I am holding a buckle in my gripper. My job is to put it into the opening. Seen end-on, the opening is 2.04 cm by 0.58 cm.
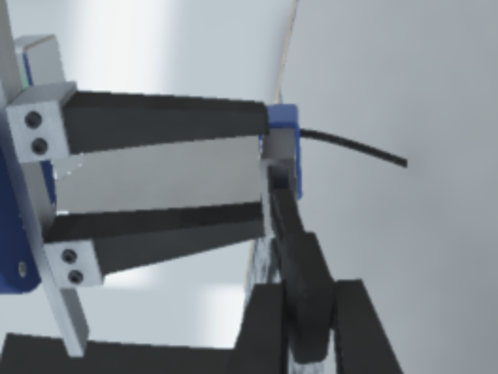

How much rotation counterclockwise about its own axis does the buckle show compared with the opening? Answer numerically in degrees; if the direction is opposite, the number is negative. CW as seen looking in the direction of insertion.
-5

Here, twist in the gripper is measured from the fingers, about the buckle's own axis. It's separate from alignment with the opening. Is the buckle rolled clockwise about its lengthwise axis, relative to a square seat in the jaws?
yes

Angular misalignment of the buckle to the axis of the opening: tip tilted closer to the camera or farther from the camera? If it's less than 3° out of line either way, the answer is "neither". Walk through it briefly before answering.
Tip at (280, 216)
30 mm back along its center line: (304, 297)
If it were straight, that would be at (278, 288)
The difference has a component of 10.3 px farther from the camera
At about 3.61 px/mm, that's 10.3 / 3.61 = 2.9 mm
Its back end leans asin(2.9 / 30) = 6° that way, so its tip points closer to the camera
Answer: closer
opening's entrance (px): (279, 199)
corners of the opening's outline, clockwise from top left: (266, 165), (288, 164), (292, 230), (271, 231)
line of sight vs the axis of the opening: 29°
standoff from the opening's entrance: 7.5 mm
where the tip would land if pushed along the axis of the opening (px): (280, 202)
